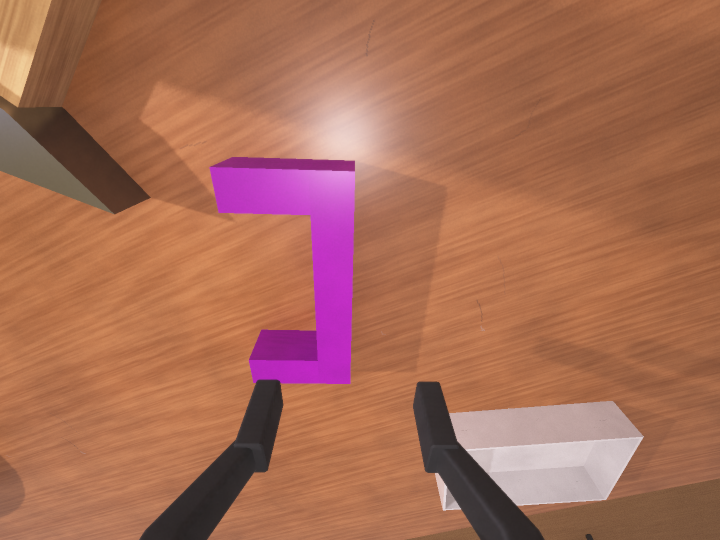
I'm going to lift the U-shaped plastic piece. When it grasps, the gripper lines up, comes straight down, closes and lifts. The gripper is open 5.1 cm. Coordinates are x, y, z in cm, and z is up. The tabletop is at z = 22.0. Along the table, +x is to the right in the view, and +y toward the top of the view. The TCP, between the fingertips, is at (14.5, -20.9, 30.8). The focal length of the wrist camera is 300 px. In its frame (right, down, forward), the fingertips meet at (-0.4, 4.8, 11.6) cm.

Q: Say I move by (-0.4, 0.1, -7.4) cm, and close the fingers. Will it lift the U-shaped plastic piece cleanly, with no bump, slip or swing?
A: Yes

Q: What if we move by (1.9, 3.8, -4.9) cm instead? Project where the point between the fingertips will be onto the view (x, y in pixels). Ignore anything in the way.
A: (390, 249)

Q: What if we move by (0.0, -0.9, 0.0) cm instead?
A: (349, 408)

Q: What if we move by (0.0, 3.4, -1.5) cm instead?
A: (347, 297)
